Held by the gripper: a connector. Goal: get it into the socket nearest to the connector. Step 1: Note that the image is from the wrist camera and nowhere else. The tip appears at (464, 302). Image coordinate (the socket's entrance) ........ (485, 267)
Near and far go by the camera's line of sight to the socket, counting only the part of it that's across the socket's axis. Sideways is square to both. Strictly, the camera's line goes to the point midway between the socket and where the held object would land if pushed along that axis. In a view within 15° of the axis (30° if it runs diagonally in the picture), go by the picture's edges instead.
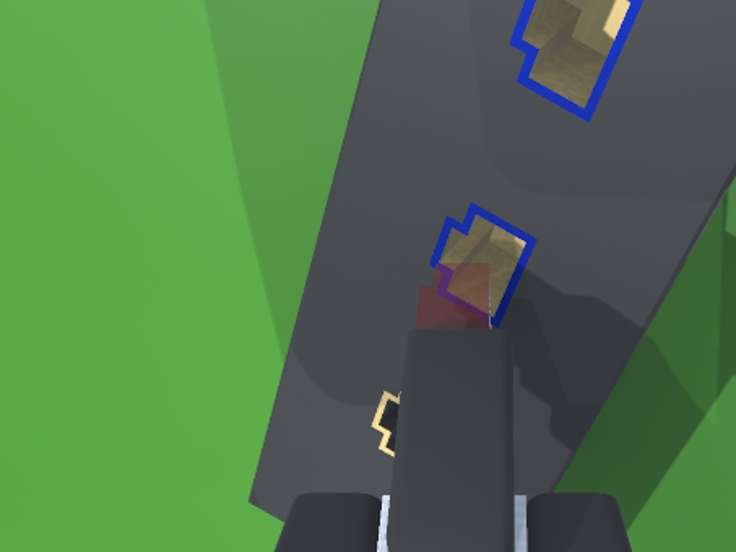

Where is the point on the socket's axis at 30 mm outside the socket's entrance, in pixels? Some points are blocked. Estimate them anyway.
(381, 391)
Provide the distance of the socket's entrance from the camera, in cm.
14.2 cm
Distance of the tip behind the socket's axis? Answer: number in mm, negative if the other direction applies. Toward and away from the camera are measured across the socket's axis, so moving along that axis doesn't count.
3.1
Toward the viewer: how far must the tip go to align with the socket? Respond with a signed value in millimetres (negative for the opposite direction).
3.1
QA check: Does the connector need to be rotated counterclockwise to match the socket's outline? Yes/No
No
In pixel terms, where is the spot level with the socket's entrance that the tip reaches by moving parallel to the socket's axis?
(476, 286)
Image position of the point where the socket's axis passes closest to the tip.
(472, 282)
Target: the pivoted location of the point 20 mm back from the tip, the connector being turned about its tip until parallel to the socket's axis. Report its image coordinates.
(396, 385)
